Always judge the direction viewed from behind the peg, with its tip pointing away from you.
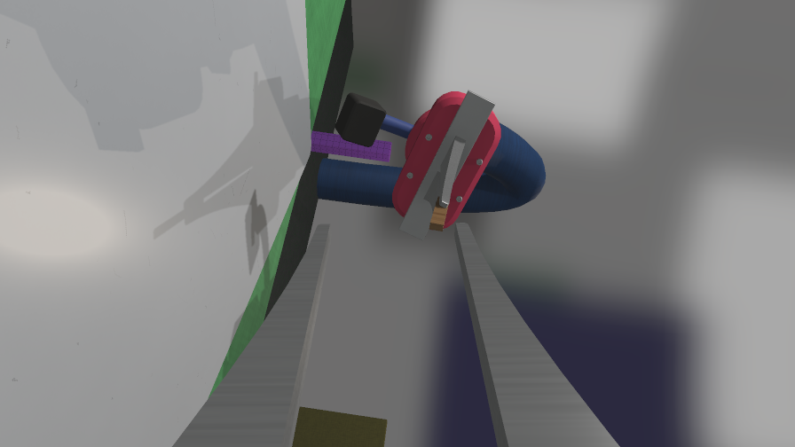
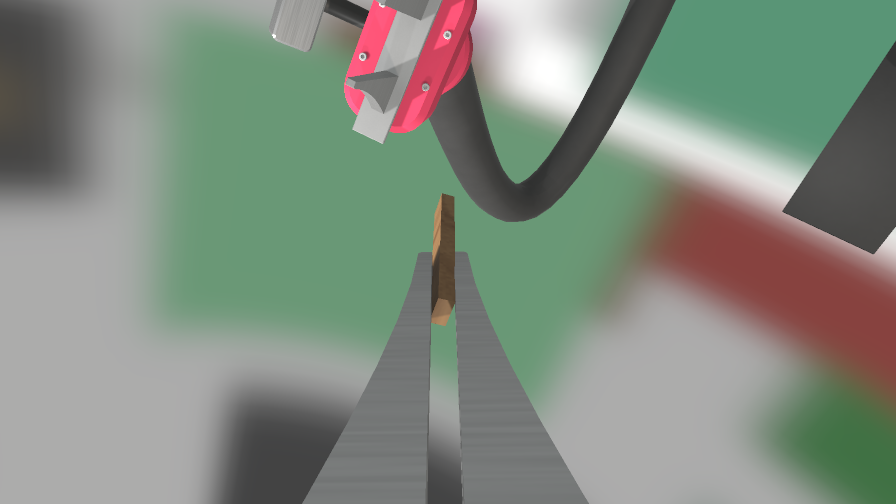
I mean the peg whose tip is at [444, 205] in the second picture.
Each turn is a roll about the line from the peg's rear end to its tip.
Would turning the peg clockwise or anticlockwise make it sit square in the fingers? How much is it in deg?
17° anticlockwise
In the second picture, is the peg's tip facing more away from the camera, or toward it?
away
